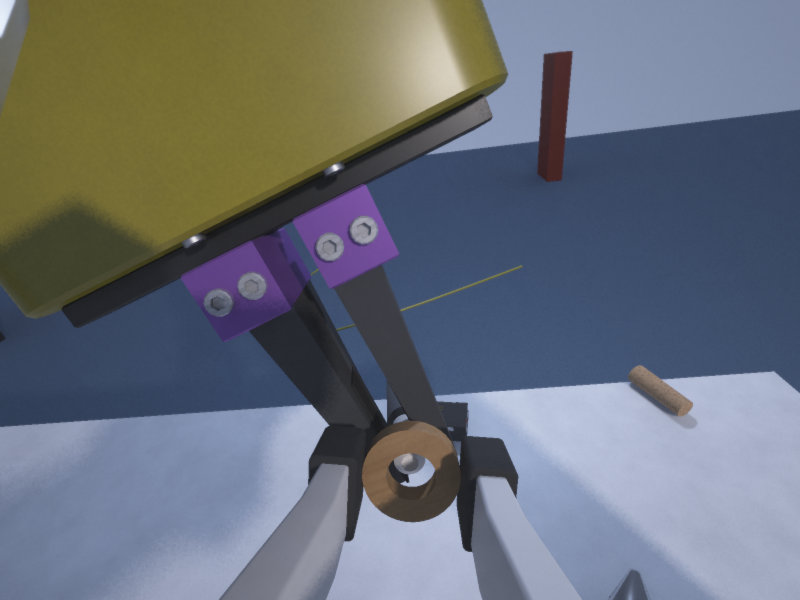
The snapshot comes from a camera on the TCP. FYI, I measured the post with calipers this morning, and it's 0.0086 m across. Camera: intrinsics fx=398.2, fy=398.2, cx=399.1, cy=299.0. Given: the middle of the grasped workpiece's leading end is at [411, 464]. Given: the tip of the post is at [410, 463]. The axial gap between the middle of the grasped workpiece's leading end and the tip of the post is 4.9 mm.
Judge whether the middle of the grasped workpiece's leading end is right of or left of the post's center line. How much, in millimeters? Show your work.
Leading end at [411, 464], post at [410, 463]
Gap along the axis ≈ 4.9 mm
Pushed straight on, it lands at [410, 454]
Its miss has a component of 1.3 px right
Scale that way ≈ 3.78 px/mm
Offset = 1.3 / 3.78 = 0.3 mm
=> right, 0.3 mm
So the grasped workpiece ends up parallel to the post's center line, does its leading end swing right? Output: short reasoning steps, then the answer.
Leading end at [411, 464]
10 mm back along its center line: [410, 488]
If it were straight, that would be at [414, 488]
The difference has a component of 3.7 px left
At about 4.4 px/mm, that's 3.7 / 4.4 = 0.8 mm
Its rear end leans asin(0.8 / 10) = 5° that way, so its leading end points right
=> no
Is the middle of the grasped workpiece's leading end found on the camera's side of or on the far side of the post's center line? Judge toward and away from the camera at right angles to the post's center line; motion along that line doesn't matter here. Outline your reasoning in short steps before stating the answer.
Leading end at [411, 464], post at [410, 463]
Gap along the axis ≈ 4.9 mm
Pushed straight on, it lands at [410, 454]
Its miss has a component of 8.7 px towards the camera
Scale that way ≈ 3.54 px/mm
Offset = 8.7 / 3.54 = 2.5 mm
=> camera's side
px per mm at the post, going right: 3.8
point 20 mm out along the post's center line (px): [416, 513]
